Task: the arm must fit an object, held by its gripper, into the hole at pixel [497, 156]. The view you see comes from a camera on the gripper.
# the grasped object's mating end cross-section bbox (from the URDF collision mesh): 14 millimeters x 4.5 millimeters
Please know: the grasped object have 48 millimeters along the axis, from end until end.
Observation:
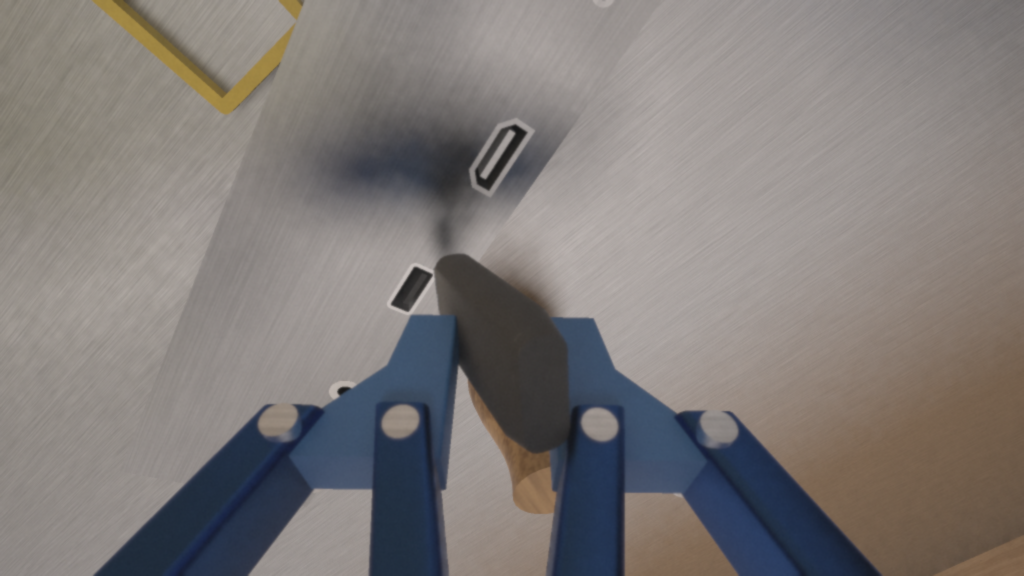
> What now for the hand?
Tilt the object's tail end 15° left and 15° to the far side, pivoting on its tip. Roll it 34° clockwise, as seen from its tail end. Move the object 16 mm right and 23 mm to the near side. Then push it straight in.
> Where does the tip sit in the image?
[446, 289]
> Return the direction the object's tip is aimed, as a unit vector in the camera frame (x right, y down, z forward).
[-0.38, -0.27, 0.89]
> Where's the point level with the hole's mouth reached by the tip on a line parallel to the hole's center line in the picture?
[444, 264]
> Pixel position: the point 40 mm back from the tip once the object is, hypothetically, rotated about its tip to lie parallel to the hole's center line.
[458, 446]
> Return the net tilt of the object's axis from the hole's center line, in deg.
21°
